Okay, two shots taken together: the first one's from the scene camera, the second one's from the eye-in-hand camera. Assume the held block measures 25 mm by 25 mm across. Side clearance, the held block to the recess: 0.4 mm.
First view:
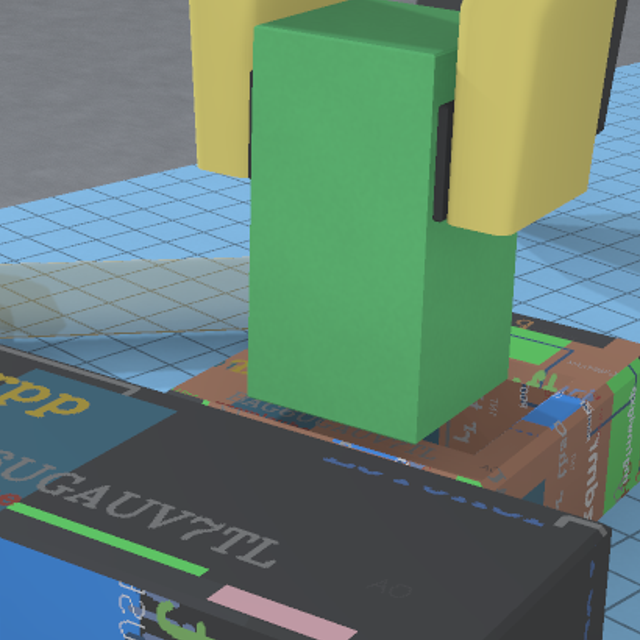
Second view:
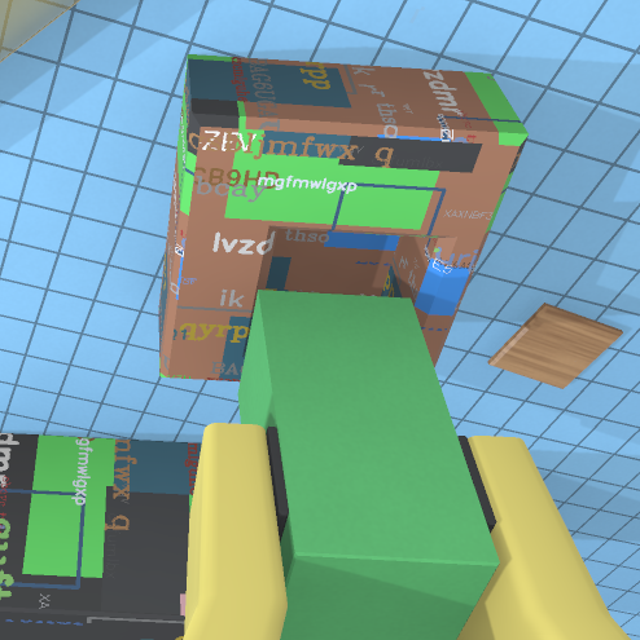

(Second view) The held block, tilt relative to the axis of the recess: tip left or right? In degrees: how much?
0°
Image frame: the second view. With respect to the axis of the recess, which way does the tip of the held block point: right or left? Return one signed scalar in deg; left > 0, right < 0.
0
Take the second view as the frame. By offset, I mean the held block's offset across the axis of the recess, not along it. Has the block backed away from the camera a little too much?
Yes
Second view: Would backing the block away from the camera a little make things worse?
Yes
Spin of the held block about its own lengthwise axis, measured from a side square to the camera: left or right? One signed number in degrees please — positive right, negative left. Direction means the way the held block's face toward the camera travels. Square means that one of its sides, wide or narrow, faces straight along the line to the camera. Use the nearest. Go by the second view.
+19
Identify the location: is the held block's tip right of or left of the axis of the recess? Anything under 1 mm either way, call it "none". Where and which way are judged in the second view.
left
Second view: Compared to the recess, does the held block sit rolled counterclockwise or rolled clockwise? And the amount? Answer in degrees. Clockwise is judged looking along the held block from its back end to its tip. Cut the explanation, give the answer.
0°
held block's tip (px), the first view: (379, 389)
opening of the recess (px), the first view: (429, 387)
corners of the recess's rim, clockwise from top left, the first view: (296, 395), (395, 336), (557, 379), (468, 445)
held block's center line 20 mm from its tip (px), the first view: (385, 245)
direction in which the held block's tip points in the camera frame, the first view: [-0.04, 0.95, 0.31]
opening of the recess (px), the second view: (343, 301)
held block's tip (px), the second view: (319, 347)
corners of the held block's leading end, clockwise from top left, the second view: (257, 288), (410, 297), (375, 399), (237, 392)
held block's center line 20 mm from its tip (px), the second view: (338, 438)
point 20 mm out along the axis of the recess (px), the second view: (365, 390)
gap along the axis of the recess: 2.2 mm
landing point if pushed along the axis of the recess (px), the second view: (317, 337)
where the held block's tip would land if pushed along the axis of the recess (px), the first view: (379, 404)
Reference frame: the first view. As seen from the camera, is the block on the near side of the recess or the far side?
near
